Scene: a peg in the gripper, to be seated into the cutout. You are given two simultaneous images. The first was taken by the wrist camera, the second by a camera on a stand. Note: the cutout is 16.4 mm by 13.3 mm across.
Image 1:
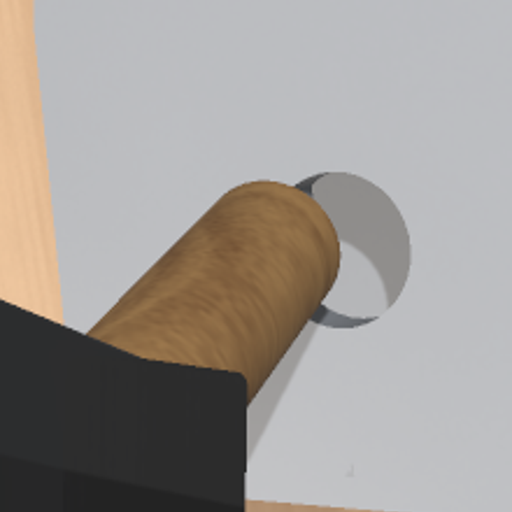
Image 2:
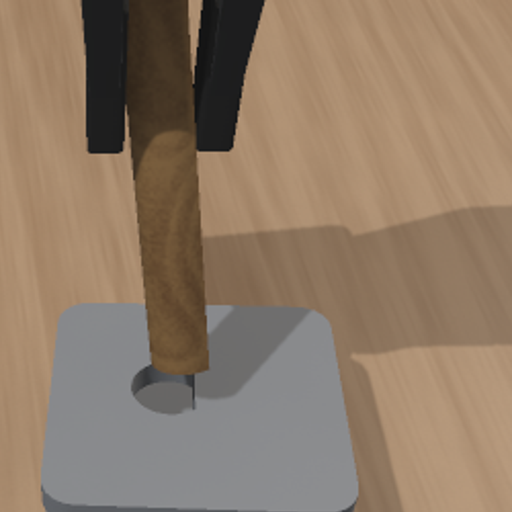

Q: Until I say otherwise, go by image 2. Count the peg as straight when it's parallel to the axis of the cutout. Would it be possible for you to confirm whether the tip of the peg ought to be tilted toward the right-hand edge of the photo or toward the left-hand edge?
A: It ought to be tilted toward the left-hand edge.

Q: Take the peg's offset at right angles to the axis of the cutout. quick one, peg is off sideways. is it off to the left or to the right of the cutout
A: to the right

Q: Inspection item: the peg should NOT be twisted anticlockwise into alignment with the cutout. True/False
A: True

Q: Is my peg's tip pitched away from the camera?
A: No.

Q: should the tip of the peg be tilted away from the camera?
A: yes

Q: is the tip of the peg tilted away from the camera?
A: no

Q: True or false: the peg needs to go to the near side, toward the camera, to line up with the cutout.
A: False

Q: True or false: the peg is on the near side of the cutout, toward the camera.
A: True
